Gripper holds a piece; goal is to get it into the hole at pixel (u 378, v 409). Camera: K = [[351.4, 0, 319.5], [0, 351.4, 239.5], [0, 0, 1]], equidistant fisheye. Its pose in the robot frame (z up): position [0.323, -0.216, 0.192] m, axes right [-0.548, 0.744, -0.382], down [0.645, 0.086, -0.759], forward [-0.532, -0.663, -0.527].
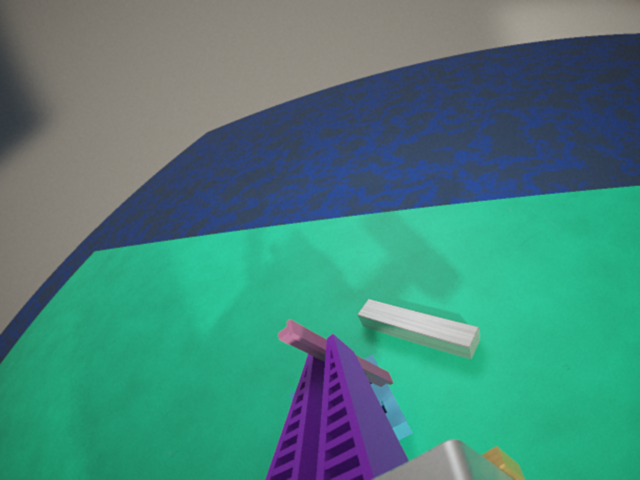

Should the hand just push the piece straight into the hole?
Not yet. Swing the piece's rear end 20° right and 3° away from the camera, pivoting on its leading end. Twist it 4° counterclockwise, as seen from its rear end. Move the piece 12.0 mm left and 7.0 mm toward the camera. Then slide it straight in.
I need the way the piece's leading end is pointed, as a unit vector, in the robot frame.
[-0.31, 0.16, -0.94]
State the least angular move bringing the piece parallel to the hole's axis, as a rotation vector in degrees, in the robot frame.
[-9, -18, 0]
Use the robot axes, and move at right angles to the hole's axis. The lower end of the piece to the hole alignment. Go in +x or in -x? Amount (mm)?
+x, 13.9 mm
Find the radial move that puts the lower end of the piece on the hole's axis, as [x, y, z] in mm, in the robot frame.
[13.9, -1.0, 0.0]
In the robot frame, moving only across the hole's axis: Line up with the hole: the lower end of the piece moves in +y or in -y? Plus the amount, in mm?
-y, 1.0 mm
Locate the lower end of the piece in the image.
(385, 381)
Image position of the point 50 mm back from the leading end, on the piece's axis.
(330, 354)
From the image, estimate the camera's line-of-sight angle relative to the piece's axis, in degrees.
35°
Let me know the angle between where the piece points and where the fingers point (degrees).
70°
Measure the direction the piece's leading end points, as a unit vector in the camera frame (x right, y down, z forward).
[0.64, 0.53, 0.55]
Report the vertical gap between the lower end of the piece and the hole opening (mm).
12.6 mm
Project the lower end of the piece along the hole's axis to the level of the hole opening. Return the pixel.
(390, 391)
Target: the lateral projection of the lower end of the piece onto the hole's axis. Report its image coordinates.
(372, 400)
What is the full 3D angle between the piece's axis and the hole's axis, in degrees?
20°
